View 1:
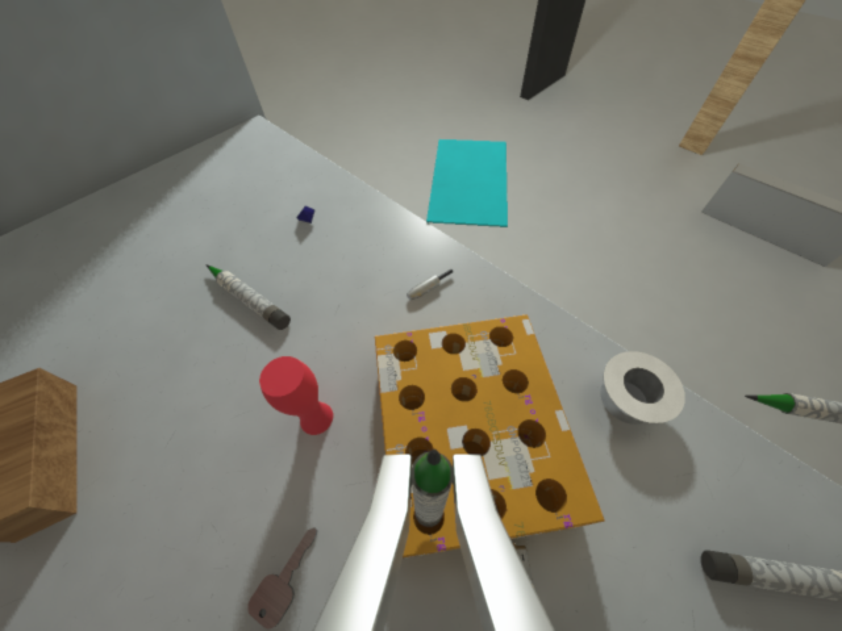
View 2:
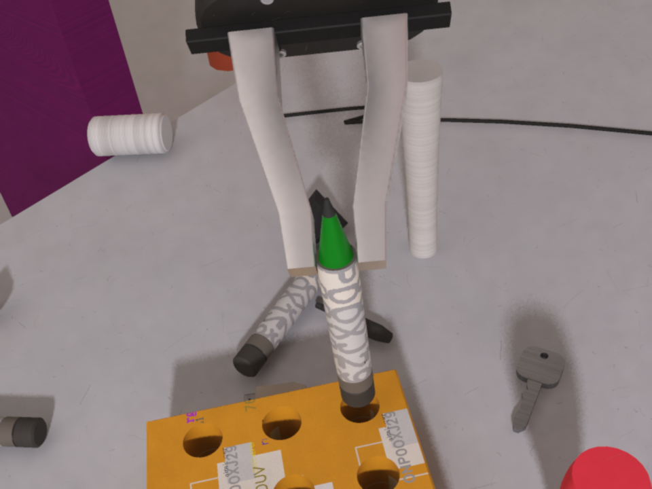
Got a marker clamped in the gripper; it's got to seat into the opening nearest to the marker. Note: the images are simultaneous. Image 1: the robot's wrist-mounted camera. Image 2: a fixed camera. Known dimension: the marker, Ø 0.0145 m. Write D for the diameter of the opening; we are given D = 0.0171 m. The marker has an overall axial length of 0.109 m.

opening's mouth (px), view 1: [429, 516]
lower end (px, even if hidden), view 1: [428, 511]
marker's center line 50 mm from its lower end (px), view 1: [430, 492]
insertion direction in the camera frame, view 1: [0.03, 0.55, 0.83]
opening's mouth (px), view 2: [359, 406]
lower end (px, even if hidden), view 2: [358, 394]
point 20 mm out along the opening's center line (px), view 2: [356, 377]
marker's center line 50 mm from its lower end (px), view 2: [345, 317]
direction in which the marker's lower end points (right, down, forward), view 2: [0.12, 0.71, 0.69]
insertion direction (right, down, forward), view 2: [0.10, 0.74, 0.66]
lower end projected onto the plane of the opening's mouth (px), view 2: [360, 409]
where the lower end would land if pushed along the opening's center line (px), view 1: [428, 513]
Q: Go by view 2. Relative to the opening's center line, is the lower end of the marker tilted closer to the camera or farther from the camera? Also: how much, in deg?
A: farther, 2°
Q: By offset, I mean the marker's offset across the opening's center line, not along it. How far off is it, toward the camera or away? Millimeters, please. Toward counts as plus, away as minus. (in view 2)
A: +1.6 mm
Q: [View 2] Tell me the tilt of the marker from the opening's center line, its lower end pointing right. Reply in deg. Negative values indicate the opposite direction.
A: 1
